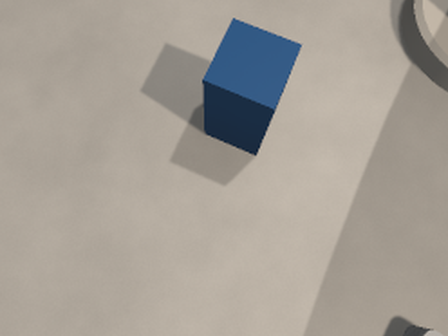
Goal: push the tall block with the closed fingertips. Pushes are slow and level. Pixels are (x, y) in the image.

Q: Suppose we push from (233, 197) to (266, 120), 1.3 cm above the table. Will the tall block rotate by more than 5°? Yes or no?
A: Yes
